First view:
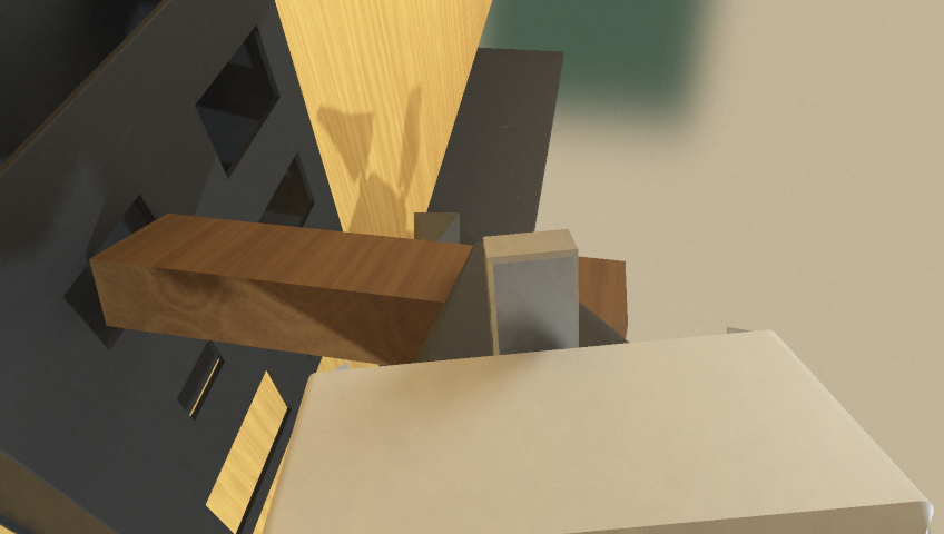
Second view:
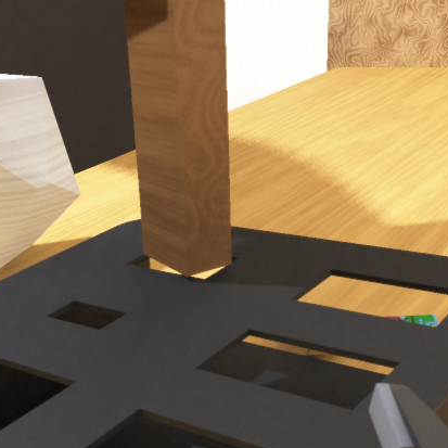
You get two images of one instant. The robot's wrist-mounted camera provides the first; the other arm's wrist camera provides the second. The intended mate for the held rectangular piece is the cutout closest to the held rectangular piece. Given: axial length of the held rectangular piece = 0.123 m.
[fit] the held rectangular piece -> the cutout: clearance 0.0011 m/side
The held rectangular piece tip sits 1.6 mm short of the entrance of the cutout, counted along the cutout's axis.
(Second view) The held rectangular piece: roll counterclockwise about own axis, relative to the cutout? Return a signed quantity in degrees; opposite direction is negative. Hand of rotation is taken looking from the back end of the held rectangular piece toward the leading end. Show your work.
Across its leading end, its midline runs from [164, 265] to [207, 253]
Matched to the cutout, that would run from [171, 267] to [200, 251]
So it's rolled about 24° clockwise
So: -24

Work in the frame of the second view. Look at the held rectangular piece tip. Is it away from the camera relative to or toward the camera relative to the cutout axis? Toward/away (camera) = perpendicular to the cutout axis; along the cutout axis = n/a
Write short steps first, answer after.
The second view: leading end at [186, 259], cutout at [181, 260]
The first view: leading end at [138, 266], cutout at [125, 271]
Let g be the gap along the axis, d the offset away from the second view's camera, and s the offset to the right in the second view
s ≈ 1.7 mm
In the second view it looks 0.5 mm out along the axis: 0.94 g + 0.34 d = 0.5
In the first view it looks 2.9 mm out along the axis: 0.79 g - 0.61 d = 2.9
Solving: g = 1.5 mm, d = -2.8 mm
So: toward

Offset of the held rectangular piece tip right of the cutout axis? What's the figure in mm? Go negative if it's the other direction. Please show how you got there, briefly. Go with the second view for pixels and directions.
Leading end at [186, 259], cutout at [181, 260]
Gap along the axis ≈ 1.6 mm
Pushed straight in, it lands at [186, 263]
Its miss has a component of 4.7 px right
Scale that way ≈ 2.79 px/mm
Offset = 4.7 / 2.79 = 1.7 mm
So: 1.7

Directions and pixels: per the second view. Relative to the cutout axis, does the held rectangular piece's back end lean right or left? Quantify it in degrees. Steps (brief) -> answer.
Leading end at [186, 259]
50 mm back along its center line: [179, 114]
If it were straight, that would be at [179, 114]
The difference has a component of 0.0 px left
At about 3.06 px/mm, that's 0.0 / 3.06 = 0.0 mm
Its back end leans asin(0.0 / 50) = 0° that way
So: 0°
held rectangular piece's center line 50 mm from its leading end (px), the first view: [319, 288]
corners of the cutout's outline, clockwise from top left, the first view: [139, 199], [171, 251], [110, 345], [67, 296]
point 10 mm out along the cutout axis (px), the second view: [180, 234]
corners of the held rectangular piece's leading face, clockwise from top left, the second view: [143, 254], [185, 243], [231, 264], [187, 276]
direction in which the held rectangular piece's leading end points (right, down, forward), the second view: [0.10, 0.87, 0.48]
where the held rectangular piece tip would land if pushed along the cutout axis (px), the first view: [133, 265]
